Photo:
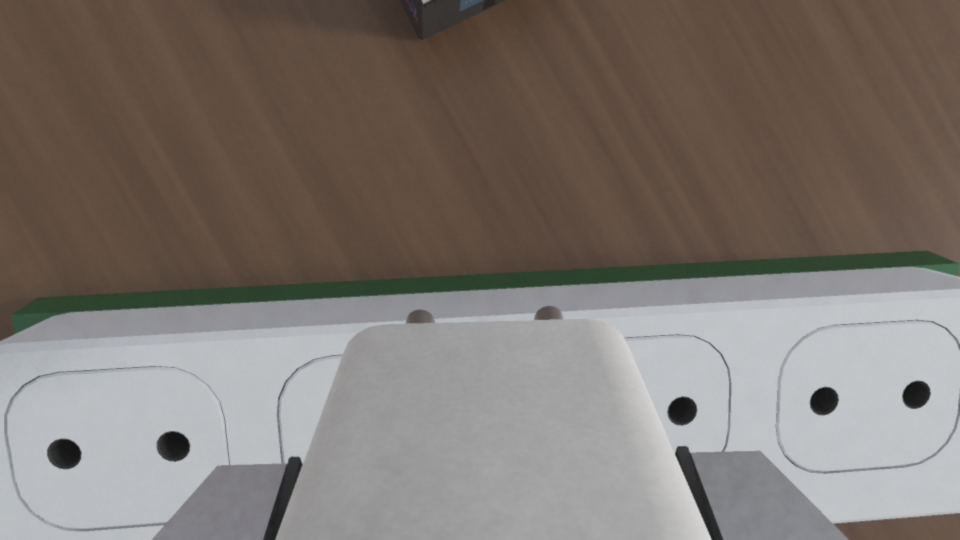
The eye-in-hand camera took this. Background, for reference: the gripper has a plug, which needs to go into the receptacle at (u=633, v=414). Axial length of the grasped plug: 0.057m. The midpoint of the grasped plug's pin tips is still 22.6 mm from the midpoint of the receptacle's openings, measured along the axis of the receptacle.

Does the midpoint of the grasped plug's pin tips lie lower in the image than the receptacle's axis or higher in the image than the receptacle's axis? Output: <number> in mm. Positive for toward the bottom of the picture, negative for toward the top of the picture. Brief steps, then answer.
Tip at (484, 319), receptacle at (633, 414)
Gap along the axis ≈ 22.6 mm
Pushed straight in, it lands at (473, 288)
Its miss has a component of 130.4 px toward the top of the picture
Scale that way ≈ 5.18 px/mm
Offset = 130.4 / 5.18 = 25.2 mm
Answer: -25.2
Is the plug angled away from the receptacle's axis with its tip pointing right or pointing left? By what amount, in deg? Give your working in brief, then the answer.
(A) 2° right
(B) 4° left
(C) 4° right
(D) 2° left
Tip at (484, 319)
30 mm back along its center line: (487, 440)
If it were straight, that would be at (510, 389)
The difference has a component of 21.3 px left
At about 9.23 px/mm, that's 21.3 / 9.23 = 2.3 mm
Its tail end leans asin(2.3 / 30) = 4° that way, so its tip points right
Answer: C
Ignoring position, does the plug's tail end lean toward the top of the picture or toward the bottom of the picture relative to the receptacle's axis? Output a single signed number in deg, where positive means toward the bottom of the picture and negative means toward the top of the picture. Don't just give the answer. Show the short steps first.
Tip at (484, 319)
30 mm back along its center line: (487, 440)
If it were straight, that would be at (510, 389)
The difference has a component of 52.5 px toward the bottom of the picture
At about 8.77 px/mm, that's 52.5 / 8.77 = 6.0 mm
Its tail end leans asin(6.0 / 30) = 12° that way, so its tip points toward the top of the picture
Answer: 12
